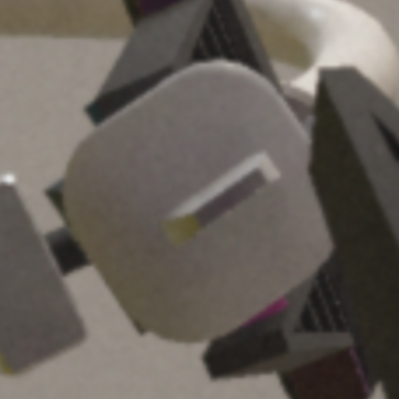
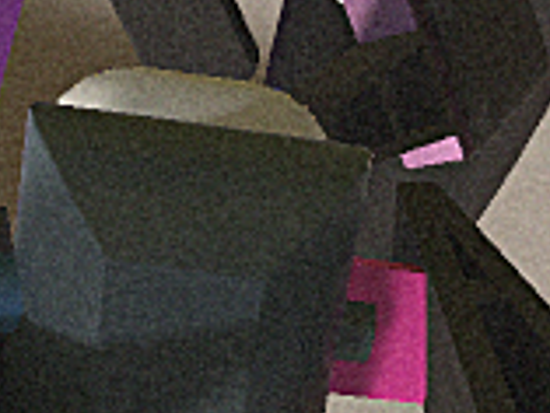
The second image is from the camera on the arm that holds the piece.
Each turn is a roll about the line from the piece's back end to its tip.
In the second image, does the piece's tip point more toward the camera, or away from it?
away
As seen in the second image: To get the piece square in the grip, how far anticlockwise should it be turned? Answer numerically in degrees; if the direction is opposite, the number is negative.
11.5
